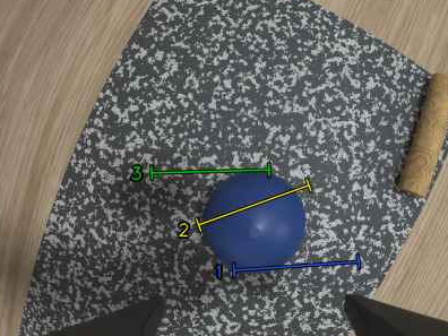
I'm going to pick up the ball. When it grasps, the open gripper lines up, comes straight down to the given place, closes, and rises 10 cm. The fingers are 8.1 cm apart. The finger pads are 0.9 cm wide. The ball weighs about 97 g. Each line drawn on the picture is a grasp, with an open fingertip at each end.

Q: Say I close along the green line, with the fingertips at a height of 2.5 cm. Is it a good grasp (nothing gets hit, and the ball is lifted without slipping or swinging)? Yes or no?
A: No
